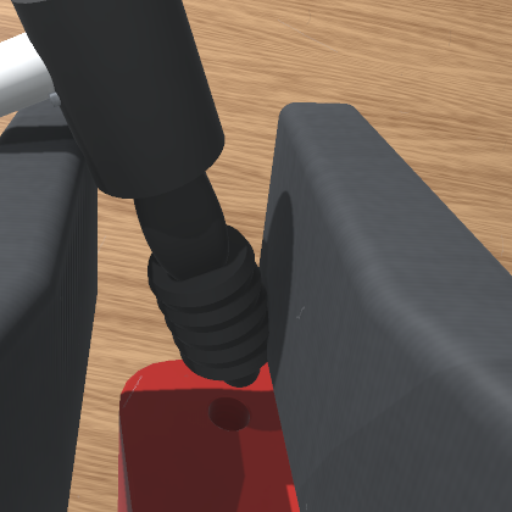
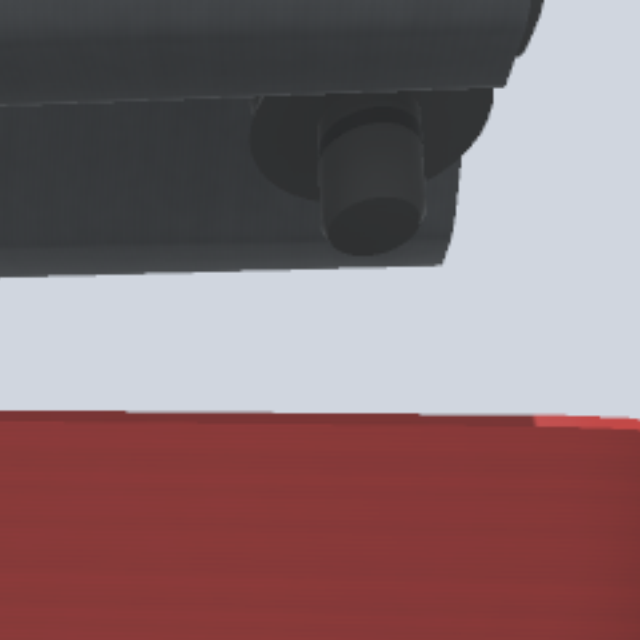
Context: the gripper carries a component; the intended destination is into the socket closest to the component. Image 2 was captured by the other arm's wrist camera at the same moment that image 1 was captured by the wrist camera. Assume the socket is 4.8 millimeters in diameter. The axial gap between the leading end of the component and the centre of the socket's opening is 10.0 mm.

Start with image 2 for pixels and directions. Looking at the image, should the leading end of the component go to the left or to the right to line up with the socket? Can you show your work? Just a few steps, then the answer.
Leading end at [373, 227], socket at [440, 462]
Gap along the axis ≈ 10.0 mm
Pushed straight in, it lands at [360, 463]
Its miss has a component of 80.0 px to the left
Scale that way ≈ 24.58 px/mm
Offset = 80.0 / 24.58 = 3.3 mm
Answer: Right

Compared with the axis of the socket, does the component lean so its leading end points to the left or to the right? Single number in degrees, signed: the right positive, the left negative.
6

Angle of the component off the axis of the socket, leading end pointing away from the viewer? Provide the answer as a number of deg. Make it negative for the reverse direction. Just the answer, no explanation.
-20
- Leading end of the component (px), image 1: [240, 372]
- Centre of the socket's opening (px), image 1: [229, 412]
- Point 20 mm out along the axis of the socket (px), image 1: [247, 276]
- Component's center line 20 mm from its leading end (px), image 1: [185, 229]
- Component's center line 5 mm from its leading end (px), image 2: [368, 131]
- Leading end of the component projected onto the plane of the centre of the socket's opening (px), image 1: [231, 436]
